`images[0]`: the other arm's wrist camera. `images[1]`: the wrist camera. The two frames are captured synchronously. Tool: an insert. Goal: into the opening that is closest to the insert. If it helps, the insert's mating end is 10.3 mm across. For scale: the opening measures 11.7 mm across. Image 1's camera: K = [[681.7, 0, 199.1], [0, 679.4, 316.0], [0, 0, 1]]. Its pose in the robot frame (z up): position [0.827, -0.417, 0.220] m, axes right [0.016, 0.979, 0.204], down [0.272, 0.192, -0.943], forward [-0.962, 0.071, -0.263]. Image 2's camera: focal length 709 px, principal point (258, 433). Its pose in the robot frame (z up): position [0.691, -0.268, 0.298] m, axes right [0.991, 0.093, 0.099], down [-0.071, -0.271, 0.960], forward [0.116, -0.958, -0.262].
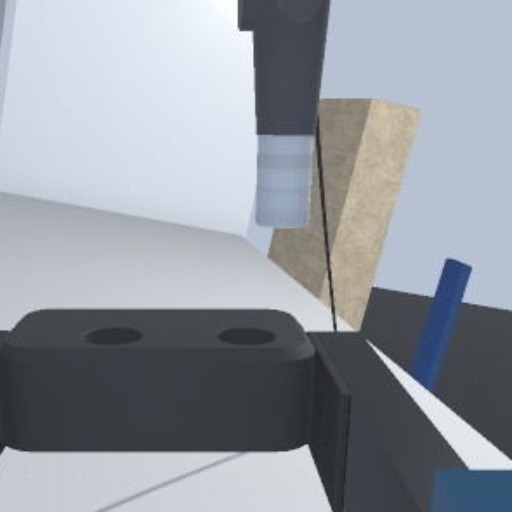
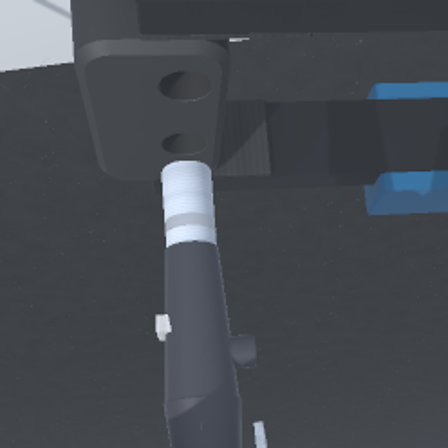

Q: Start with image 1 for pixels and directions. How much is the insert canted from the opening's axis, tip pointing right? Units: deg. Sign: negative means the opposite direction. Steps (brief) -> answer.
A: Tip at (282, 224)
30 mm back along its center line: (288, 59)
If it were straight, that would be at (288, 59)
The difference has a component of 0.0 px left
At about 5.58 px/mm, that's 0.0 / 5.58 = 0.0 mm
Its rear end leans asin(0.0 / 30) = 0° that way
Answer: 0
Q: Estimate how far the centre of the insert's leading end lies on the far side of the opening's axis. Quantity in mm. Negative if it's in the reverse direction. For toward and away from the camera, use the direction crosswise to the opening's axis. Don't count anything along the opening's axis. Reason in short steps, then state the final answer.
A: Image 1: tip at (282, 224), opening at (245, 335)
Image 2: tip at (186, 171), opening at (185, 86)
Let g be the gap along the axis, d the offset away from image 1's camera, and s the offset to the right in image 1
s ≈ 6.4 mm
In image 1 it looks 21.6 mm out along the axis: 0.96 g + 0.29 d - 0.01 s = 21.6
In image 2 it looks -1.1 mm across the axis (right is positive): -0.99 d + 0.16 s = -1.1
Solving: g = 21.9 mm, d = 2.1 mm
Answer: 2.1
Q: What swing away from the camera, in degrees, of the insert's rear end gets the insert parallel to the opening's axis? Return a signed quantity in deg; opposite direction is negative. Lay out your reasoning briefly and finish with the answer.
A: If it were straight, the insert would be seen about 82° from end-on
It's seen about 82° from end-on
Its rear end leans 82 - 82 = 0°
Answer: 0
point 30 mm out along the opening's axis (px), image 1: (249, 183)
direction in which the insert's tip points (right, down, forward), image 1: [-0.01, 0.96, 0.27]
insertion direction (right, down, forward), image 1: [-0.01, 0.96, 0.27]
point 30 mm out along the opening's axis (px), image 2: (195, 220)
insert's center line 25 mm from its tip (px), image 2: (194, 289)
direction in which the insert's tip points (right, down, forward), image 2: [-0.08, -0.99, 0.07]
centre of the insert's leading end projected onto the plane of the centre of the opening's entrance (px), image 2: (179, 69)
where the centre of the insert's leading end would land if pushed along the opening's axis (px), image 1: (277, 333)
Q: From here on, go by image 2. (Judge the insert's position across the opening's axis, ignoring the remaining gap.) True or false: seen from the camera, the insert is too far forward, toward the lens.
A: True
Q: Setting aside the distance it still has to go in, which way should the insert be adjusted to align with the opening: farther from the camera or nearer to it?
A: Farther
